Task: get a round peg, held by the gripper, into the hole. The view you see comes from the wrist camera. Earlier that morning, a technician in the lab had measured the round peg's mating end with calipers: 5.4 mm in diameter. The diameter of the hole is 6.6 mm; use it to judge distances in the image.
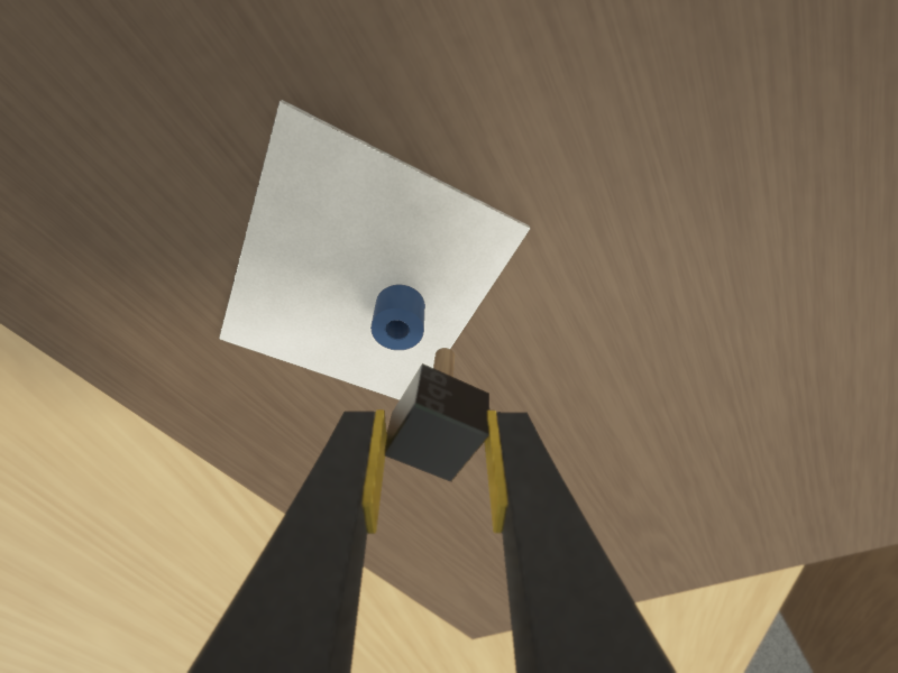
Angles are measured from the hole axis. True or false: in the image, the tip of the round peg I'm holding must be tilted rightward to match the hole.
False
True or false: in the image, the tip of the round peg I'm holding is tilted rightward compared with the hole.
True
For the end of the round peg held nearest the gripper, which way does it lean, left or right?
left
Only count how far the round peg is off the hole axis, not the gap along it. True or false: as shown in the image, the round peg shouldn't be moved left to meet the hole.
False
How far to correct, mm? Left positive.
13.4 mm
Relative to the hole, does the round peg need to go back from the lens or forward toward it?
Forward toward the lens, 2.0 mm.
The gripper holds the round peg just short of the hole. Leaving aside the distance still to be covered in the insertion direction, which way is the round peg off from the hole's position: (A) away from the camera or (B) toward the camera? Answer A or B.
A
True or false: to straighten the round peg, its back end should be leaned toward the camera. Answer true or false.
false
